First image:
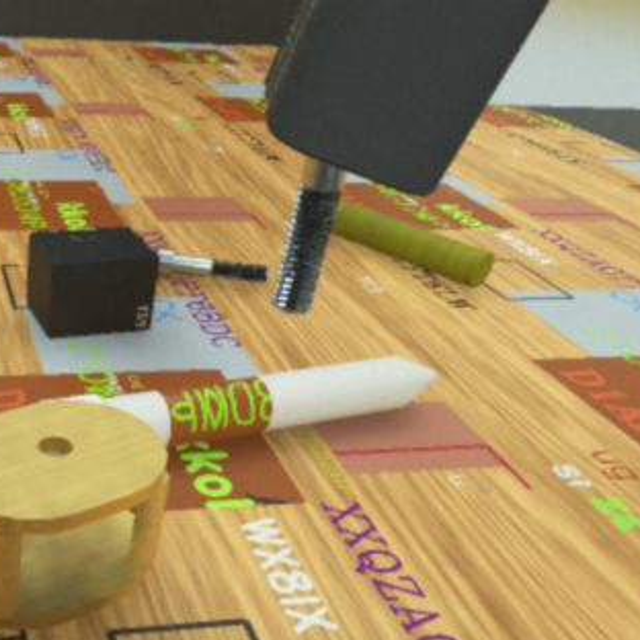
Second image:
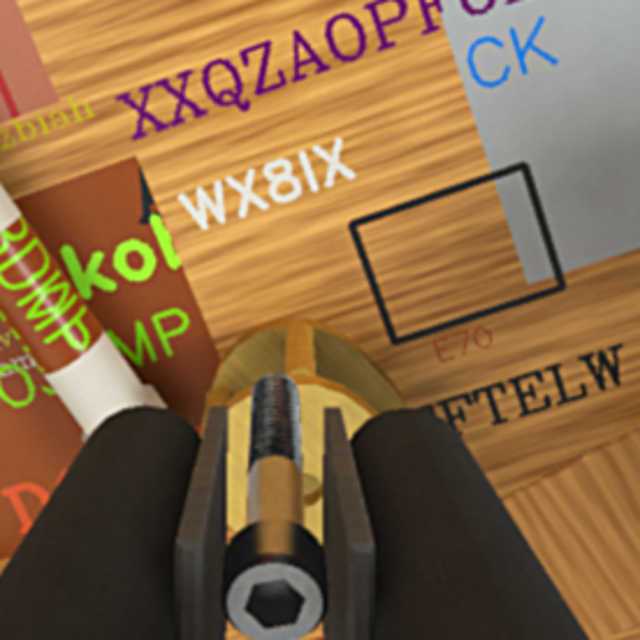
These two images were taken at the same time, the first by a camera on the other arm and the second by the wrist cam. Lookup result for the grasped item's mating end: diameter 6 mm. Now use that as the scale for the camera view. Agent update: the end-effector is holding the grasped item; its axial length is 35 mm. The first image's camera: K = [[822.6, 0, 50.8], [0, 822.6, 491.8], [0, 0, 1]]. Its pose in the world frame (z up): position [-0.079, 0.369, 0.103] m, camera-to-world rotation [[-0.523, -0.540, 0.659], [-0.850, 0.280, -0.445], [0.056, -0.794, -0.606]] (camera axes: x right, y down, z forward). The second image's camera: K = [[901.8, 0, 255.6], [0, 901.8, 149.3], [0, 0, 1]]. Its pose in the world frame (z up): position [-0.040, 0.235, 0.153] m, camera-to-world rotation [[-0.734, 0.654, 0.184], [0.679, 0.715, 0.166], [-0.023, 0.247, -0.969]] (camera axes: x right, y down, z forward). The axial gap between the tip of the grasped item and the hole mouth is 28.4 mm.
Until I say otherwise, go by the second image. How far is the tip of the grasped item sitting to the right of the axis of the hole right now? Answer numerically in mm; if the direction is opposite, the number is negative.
-3.6

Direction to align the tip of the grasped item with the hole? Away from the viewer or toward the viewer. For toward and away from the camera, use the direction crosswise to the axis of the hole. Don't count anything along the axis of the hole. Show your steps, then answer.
The second image: leading end at (275, 393), hole at (304, 490)
The first image: leading end at (290, 306), hole at (55, 446)
Let g be the gap along the axis, d the offset away from the second image's camera, and s the offset to the right in the second image
s ≈ -3.6 mm
In the second image it looks -11.2 mm out along the axis: 0.57 g + 0.82 d + 0.02 s = -11.2
In the first image it looks 23.3 mm out along the axis: 0.83 g + 0.07 d - 0.56 s = 23.3
Solving: g = 28.5 mm, d = -33.4 mm
Final answer: away

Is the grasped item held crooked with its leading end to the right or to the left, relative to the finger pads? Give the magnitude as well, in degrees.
0°
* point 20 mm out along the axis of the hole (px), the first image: (62, 340)
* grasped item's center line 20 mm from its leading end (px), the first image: (325, 168)
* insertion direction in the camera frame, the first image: [-0.06, 0.79, 0.61]
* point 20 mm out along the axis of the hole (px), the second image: (308, 576)
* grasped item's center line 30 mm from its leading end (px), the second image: (274, 561)
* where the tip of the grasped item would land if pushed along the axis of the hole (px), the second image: (275, 299)
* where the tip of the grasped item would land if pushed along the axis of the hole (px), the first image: (252, 461)
